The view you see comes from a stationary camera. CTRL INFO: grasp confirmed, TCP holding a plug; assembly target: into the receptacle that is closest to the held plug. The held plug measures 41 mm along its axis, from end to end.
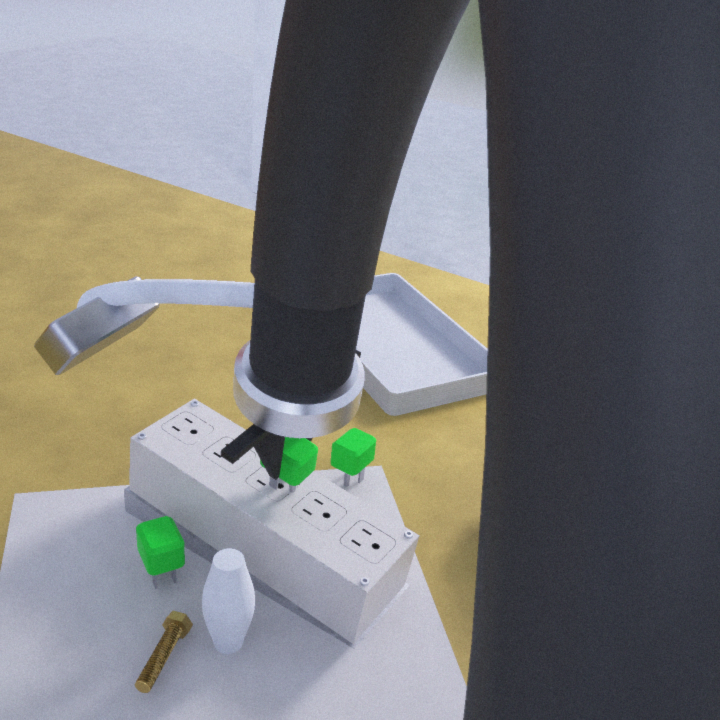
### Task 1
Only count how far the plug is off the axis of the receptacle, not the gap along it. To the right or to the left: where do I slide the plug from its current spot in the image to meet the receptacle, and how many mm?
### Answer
To the left, 8.4 mm

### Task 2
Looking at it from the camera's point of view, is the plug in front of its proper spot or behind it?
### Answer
front

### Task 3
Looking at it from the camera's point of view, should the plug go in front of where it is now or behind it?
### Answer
behind

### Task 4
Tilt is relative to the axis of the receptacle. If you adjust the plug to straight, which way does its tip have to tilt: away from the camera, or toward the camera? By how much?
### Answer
Toward the camera, 6 degrees

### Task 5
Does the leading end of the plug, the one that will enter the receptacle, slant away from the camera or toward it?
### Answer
away

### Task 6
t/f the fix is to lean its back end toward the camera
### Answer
false
